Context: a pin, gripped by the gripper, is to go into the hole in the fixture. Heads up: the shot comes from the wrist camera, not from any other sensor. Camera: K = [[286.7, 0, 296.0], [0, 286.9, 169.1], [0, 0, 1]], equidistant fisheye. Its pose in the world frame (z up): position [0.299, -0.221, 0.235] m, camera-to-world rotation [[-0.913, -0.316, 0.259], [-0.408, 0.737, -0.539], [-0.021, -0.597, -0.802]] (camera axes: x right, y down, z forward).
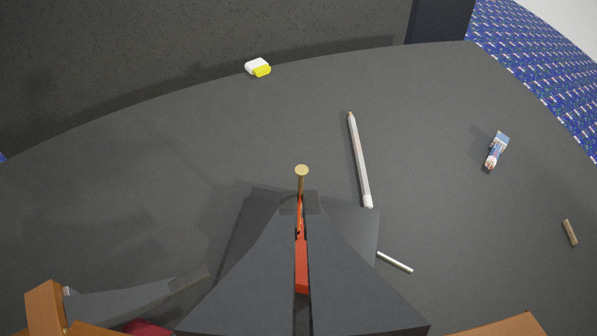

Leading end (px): (297, 231)
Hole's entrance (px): (297, 232)
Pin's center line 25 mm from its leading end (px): (298, 215)
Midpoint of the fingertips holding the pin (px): (299, 196)
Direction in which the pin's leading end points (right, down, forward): [-0.03, 0.61, 0.79]
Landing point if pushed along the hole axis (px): (297, 232)

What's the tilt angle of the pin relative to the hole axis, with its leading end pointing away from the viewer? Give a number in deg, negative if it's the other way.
-1

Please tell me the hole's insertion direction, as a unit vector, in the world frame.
[0.00, 0.00, -1.00]

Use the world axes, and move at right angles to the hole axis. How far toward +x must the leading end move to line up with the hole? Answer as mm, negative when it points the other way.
0.0

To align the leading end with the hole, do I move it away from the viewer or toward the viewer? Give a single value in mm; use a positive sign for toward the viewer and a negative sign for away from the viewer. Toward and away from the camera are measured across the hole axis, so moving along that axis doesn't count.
0.1

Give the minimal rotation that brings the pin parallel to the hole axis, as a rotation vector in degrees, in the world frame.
[-2, 2, 0]

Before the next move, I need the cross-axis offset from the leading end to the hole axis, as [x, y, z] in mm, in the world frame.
[0.0, 0.1, 0.0]

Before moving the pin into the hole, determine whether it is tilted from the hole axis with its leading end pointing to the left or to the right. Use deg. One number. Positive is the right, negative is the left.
-3

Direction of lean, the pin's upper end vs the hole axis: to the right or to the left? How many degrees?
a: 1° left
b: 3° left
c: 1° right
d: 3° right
d
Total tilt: 3°
